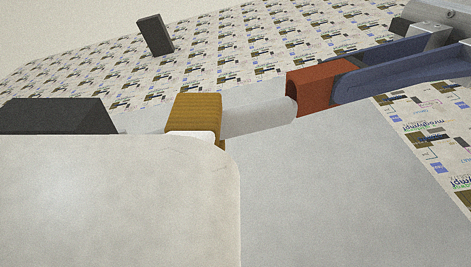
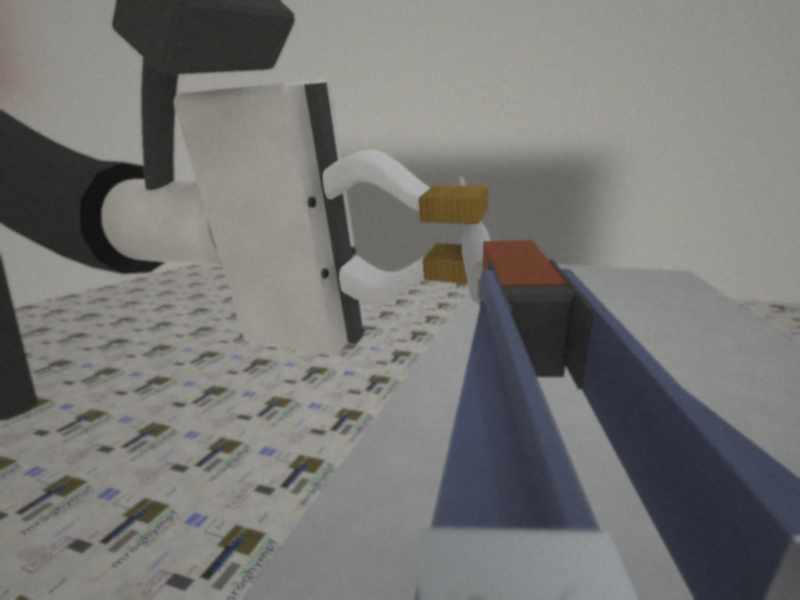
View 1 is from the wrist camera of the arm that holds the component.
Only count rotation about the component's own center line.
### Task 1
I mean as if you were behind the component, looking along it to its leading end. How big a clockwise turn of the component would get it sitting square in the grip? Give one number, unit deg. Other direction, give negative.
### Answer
2
